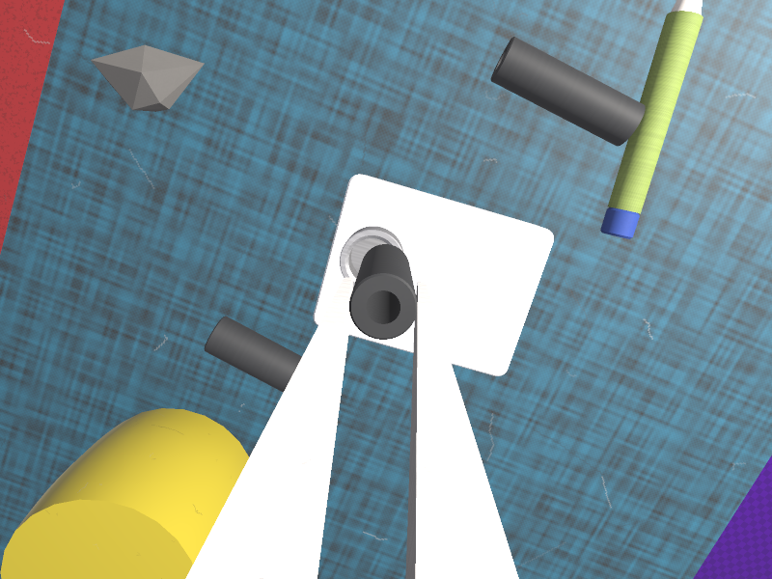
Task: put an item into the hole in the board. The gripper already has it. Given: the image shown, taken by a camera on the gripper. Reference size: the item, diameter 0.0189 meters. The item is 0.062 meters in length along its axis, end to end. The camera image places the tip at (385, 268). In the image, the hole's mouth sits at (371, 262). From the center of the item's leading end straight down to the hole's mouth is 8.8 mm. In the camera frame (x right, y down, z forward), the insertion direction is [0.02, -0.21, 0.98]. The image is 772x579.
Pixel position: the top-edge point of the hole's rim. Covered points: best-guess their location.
(371, 238)

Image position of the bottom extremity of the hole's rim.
(371, 285)

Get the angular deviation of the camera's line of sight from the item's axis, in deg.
10

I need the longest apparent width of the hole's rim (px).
47

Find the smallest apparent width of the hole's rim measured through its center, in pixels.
46

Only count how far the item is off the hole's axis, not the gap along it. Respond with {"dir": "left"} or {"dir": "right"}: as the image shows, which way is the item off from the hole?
{"dir": "right"}

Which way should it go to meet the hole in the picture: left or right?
Left

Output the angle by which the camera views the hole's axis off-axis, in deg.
10

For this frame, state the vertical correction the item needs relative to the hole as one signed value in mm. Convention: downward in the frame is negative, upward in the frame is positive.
+0.9 mm

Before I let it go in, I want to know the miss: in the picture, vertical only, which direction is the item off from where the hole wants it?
Down

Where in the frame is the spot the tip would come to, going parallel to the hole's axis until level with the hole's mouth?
(385, 264)

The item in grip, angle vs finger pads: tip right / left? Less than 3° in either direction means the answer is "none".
none
